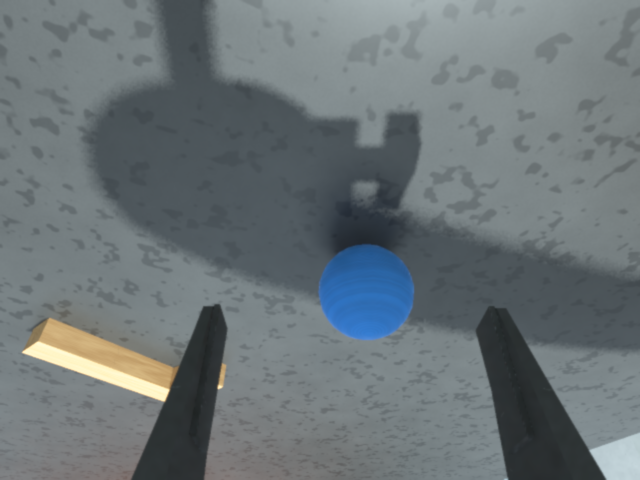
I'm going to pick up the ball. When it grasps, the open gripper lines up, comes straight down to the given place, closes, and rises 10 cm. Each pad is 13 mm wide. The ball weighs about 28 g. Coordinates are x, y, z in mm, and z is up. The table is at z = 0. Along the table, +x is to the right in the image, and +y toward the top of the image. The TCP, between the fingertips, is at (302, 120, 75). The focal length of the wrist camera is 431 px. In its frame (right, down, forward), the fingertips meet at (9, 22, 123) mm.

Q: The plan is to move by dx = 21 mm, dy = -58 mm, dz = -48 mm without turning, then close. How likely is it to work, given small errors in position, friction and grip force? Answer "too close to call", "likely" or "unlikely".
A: likely

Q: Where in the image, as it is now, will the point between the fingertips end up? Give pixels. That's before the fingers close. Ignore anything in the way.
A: (385, 292)
